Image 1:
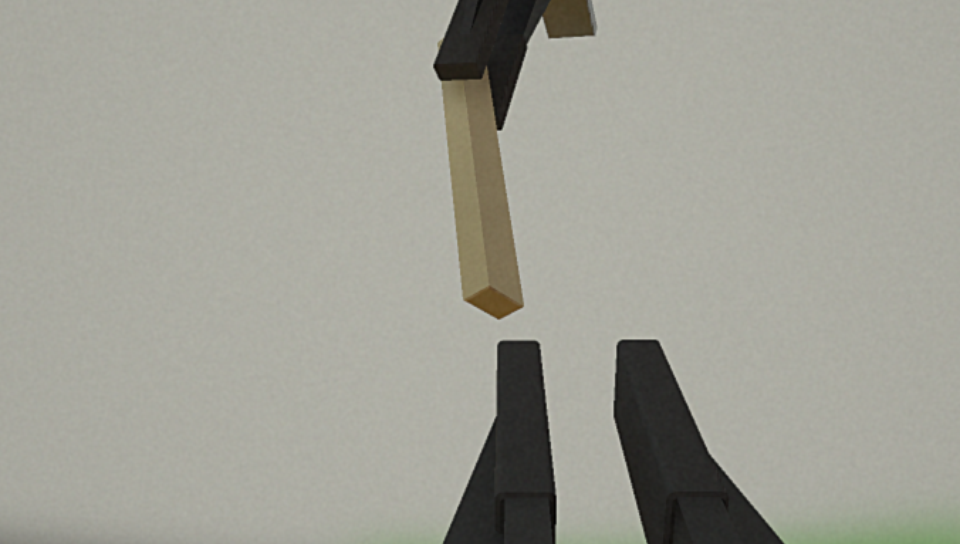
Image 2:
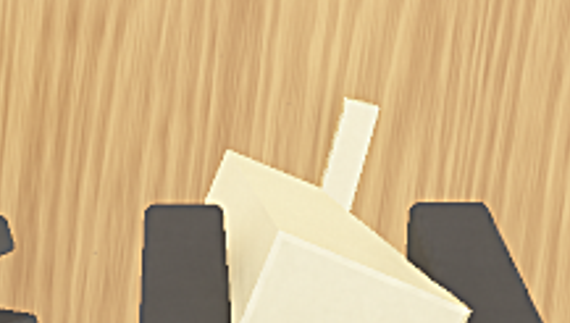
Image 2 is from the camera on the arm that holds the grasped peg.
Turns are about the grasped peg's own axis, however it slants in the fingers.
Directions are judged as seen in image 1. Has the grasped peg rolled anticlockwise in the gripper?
Yes

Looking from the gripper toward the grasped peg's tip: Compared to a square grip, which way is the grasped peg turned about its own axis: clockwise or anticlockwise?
Clockwise

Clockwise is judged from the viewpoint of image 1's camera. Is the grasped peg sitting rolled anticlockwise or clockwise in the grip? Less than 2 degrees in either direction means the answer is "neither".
Anticlockwise

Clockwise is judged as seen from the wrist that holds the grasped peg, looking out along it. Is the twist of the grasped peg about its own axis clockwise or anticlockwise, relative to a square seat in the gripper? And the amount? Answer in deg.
23 degrees clockwise
